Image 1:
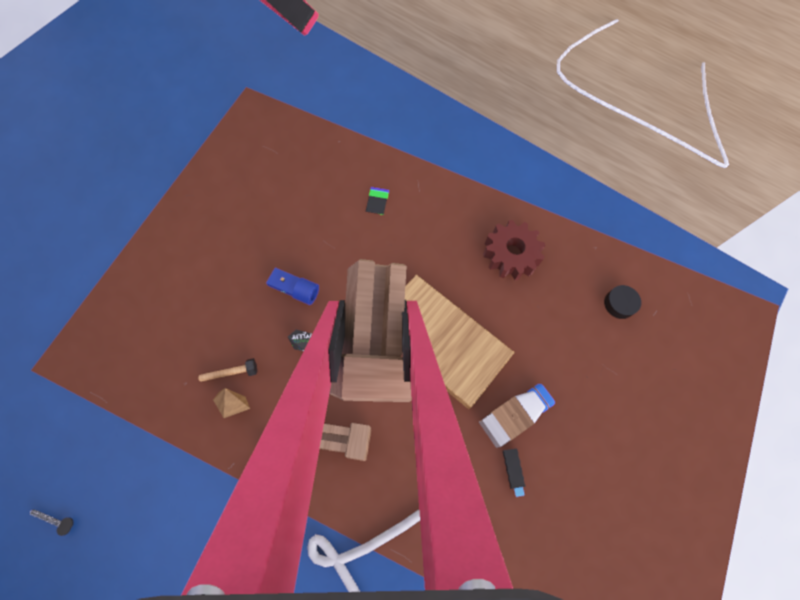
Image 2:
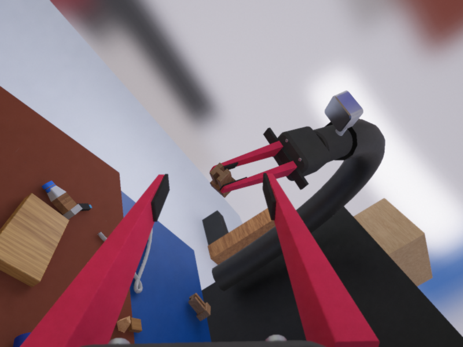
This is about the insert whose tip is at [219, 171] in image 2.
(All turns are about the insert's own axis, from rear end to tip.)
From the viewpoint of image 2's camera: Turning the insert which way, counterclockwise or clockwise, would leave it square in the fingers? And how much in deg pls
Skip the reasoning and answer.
clockwise, 17.5 degrees
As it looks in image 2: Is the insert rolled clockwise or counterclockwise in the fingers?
counterclockwise
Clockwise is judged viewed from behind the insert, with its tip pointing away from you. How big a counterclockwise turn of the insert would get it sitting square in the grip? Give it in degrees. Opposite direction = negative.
17.5
